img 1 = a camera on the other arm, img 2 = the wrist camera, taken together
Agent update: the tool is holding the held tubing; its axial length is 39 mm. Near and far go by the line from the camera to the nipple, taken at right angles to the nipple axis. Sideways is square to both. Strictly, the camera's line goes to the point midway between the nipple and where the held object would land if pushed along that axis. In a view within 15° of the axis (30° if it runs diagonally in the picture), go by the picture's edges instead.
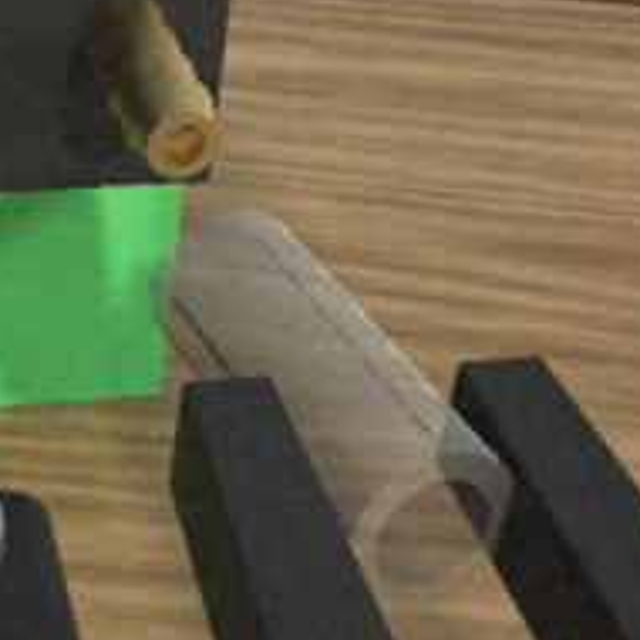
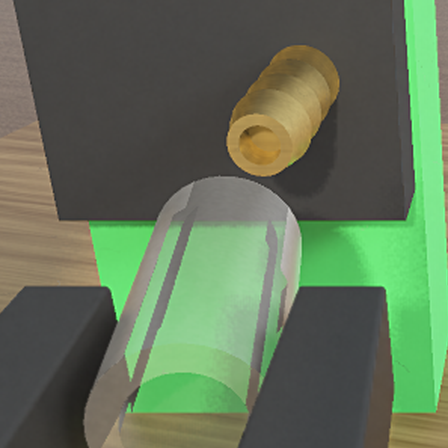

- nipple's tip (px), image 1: [183, 145]
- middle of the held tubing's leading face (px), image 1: [222, 278]
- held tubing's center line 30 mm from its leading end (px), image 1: [375, 463]
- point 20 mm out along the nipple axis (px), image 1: [239, 248]
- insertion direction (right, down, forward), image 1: [-0.20, -0.44, 0.88]
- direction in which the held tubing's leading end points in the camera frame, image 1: [-0.35, -0.41, 0.84]
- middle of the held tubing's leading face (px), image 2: [229, 242]
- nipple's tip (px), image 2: [259, 145]
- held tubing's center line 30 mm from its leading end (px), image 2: [198, 373]
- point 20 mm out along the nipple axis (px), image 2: [217, 208]
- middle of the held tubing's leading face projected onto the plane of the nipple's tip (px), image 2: [262, 187]
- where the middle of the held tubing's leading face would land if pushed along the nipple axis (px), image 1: [176, 189]

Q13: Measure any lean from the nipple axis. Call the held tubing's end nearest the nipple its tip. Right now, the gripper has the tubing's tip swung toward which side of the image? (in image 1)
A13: Left

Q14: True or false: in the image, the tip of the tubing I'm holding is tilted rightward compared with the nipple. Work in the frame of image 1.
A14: False

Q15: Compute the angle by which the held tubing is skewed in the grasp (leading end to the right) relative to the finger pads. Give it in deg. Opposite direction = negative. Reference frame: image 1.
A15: -9

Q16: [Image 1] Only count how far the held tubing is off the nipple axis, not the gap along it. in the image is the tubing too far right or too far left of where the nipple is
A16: too far left

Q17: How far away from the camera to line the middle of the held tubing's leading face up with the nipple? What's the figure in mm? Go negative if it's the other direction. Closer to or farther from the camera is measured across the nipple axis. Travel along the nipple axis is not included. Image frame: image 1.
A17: -4.6

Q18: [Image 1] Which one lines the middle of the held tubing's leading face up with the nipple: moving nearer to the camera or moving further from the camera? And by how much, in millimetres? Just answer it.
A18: nearer, 4.6 mm
